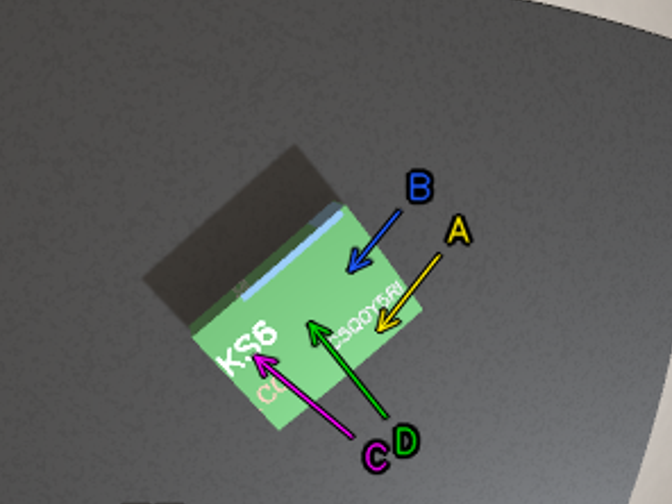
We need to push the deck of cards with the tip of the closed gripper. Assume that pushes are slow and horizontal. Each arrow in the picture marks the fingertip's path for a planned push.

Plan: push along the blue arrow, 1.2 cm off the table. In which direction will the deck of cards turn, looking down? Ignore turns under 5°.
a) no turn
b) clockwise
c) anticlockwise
a
